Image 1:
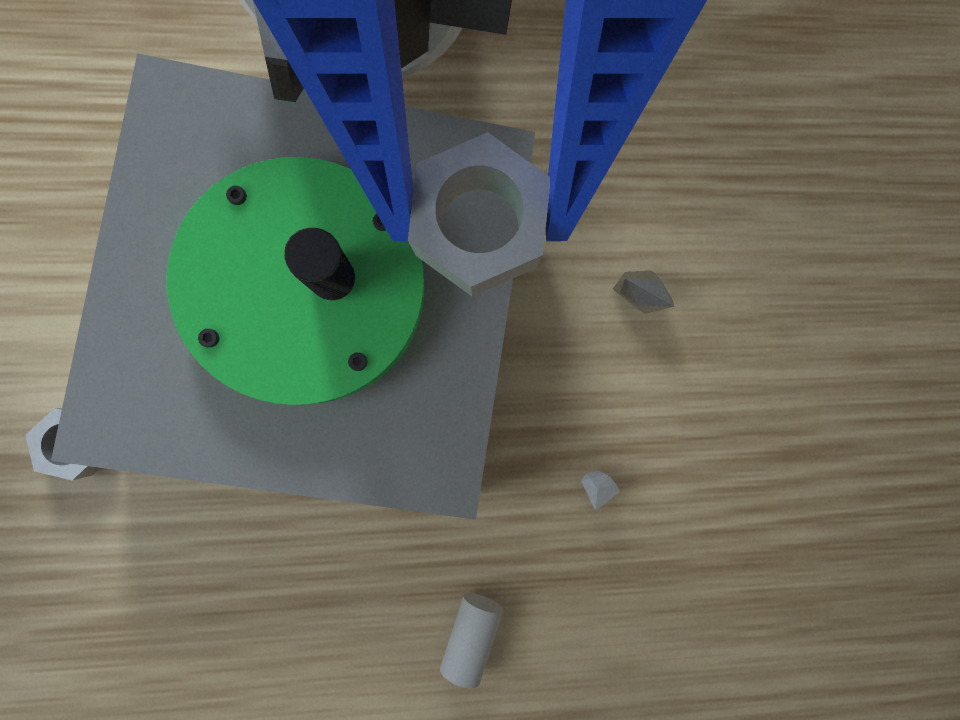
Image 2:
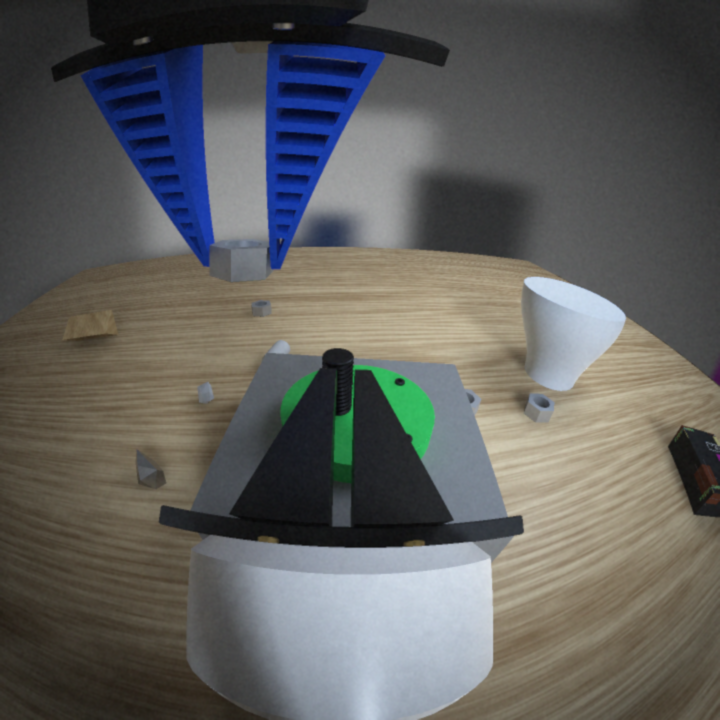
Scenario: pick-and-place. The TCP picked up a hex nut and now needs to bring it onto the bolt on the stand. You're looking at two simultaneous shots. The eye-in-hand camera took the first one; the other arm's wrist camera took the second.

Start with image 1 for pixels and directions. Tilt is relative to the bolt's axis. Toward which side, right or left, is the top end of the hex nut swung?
left
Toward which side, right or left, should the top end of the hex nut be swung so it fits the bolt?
right
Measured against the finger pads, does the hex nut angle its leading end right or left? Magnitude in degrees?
0°
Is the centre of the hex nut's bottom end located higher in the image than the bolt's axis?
no
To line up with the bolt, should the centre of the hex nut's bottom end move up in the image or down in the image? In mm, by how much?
3.8 mm up
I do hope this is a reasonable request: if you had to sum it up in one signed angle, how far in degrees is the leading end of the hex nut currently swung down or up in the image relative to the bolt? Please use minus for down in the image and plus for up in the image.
+2°
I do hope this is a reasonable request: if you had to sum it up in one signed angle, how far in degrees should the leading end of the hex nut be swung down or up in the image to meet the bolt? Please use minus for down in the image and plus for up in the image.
-2°
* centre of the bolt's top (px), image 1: [312, 253]
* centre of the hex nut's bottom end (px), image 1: [479, 228]
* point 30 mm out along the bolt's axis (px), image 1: [283, 220]
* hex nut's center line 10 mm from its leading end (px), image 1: [479, 214]
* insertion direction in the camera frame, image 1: [-0.09, 0.06, 0.99]
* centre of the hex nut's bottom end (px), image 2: [242, 273]
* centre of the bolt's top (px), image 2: [338, 355]
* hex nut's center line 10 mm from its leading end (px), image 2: [242, 251]
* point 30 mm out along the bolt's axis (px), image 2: [339, 296]
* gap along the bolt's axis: 40.6 mm
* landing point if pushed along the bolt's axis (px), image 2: [250, 353]
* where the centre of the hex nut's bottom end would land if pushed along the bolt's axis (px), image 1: [466, 270]
